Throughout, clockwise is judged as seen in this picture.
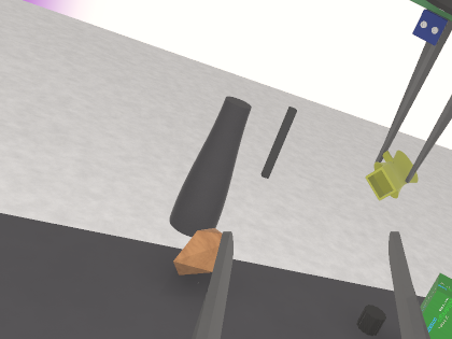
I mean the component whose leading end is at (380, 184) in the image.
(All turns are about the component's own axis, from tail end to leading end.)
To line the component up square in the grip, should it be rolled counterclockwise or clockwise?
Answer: counterclockwise
